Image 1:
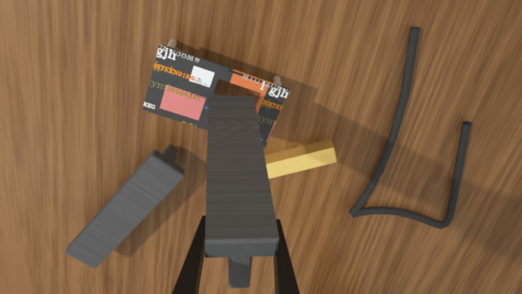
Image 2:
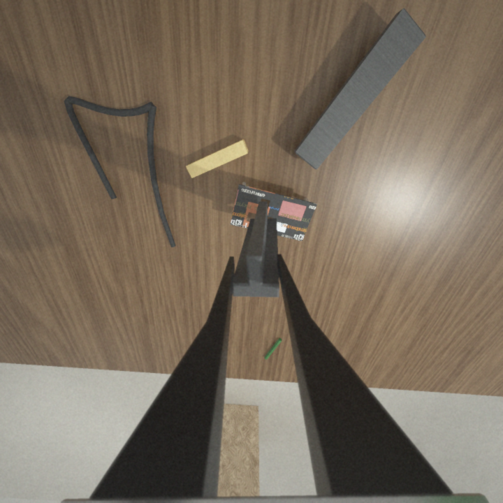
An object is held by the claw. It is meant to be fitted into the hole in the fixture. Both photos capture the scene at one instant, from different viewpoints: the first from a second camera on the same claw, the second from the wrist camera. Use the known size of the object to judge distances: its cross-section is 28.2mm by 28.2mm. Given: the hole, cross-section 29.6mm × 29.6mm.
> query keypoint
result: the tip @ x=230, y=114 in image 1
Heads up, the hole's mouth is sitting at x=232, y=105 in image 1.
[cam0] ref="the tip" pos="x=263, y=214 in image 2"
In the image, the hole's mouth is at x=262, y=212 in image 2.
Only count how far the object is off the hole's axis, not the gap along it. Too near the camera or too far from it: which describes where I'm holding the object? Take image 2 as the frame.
Too near the camera.
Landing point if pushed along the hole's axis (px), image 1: x=231, y=107
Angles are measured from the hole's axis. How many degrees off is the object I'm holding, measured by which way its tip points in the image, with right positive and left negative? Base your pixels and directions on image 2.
4°
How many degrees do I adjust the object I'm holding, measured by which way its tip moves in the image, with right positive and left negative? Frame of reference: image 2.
-4°
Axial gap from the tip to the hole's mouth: 11.0 mm
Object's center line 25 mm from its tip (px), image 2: x=262, y=222
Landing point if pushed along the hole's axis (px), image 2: x=263, y=210
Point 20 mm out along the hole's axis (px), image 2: x=262, y=218
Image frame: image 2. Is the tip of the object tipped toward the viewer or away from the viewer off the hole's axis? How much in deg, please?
4° away
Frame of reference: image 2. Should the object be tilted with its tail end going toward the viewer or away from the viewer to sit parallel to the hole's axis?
Away
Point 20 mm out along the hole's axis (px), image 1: x=231, y=118
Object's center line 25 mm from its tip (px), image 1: x=231, y=135
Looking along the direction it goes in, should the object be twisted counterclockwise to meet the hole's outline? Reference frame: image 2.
No.
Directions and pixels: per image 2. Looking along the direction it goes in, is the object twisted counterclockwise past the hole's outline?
Yes.
